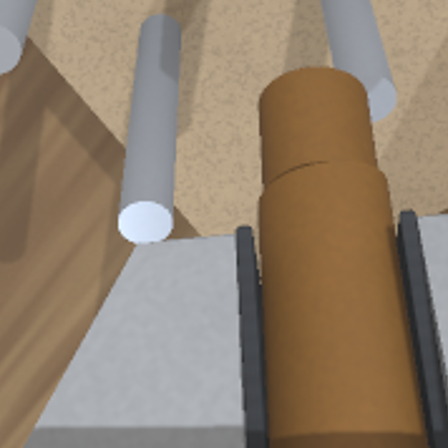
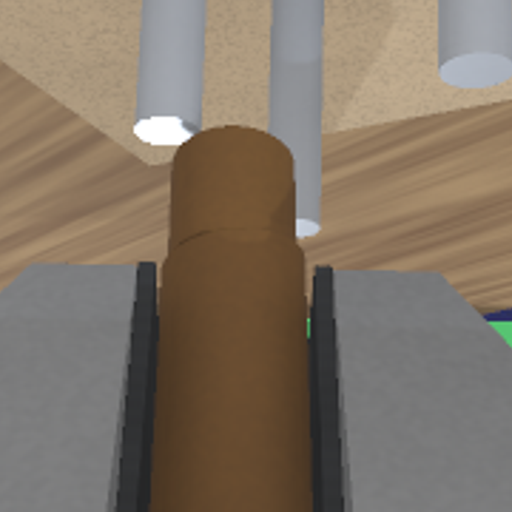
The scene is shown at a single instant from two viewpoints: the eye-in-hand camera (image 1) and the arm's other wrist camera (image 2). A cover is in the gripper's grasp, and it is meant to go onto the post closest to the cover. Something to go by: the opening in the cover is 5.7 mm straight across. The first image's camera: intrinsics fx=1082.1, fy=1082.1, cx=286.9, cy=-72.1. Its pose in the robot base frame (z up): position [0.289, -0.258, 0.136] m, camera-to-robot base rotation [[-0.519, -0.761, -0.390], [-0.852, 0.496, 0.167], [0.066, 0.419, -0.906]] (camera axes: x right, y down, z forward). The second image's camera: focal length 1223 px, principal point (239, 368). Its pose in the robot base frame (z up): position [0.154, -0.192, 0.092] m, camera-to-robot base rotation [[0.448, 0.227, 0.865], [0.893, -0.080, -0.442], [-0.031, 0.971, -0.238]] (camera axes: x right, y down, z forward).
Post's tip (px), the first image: (368, 99)
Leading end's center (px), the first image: (312, 99)
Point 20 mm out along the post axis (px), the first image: (403, 243)
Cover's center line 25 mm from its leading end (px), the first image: (339, 362)
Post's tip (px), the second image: (167, 131)
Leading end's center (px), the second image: (233, 165)
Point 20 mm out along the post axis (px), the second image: (156, 371)
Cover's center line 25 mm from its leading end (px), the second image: (230, 432)
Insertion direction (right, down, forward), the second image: [0.03, -0.97, 0.24]
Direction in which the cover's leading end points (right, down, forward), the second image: [0.00, -0.85, 0.52]
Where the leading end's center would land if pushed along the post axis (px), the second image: (234, 143)
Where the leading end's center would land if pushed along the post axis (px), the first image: (311, 88)
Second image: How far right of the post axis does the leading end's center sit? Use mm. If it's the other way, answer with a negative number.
5.5
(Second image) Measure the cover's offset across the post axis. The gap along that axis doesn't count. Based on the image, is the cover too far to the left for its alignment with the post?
No
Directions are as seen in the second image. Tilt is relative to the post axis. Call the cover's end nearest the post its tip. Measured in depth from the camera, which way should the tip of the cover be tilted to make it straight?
Toward the camera
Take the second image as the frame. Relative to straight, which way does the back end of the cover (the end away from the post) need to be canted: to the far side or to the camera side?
Far side
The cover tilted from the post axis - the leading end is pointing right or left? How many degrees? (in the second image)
Left, 1°
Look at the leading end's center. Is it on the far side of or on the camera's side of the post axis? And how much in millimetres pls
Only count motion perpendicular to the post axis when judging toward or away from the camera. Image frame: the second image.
Far side, 1.6 mm
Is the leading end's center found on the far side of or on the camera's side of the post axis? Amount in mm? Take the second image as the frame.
Far side, 1.6 mm
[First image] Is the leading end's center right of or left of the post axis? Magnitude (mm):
Left, 5.1 mm
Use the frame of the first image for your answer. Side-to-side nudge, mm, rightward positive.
5.1 mm
